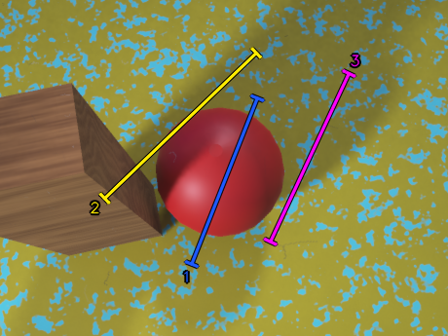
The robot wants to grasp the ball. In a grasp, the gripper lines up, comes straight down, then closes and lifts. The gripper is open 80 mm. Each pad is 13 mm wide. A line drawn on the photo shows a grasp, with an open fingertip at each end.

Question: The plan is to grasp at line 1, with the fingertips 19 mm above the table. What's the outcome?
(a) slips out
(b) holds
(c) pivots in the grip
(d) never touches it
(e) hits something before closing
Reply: b
